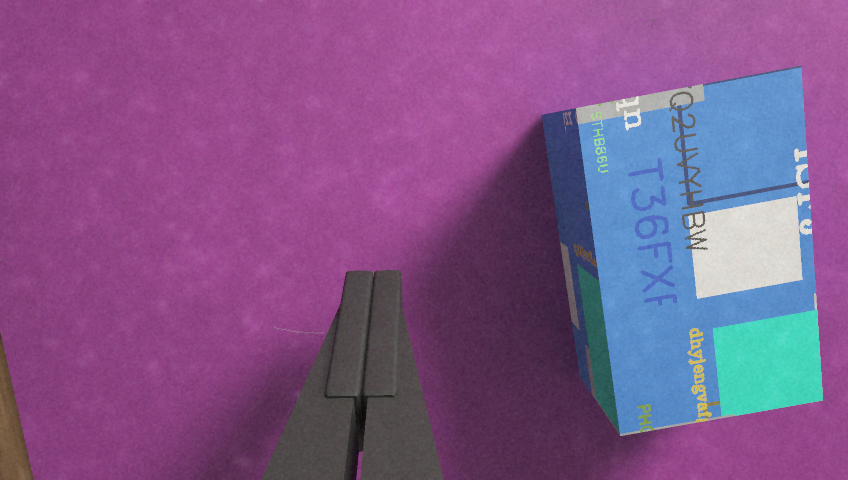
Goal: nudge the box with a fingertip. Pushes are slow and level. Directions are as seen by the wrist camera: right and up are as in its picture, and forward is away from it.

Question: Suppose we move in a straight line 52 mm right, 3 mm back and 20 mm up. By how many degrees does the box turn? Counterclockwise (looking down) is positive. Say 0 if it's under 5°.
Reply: -7

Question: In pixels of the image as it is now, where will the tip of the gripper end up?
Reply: [615, 207]

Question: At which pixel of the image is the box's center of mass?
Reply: [671, 247]

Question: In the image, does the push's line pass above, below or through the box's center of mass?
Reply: Above it
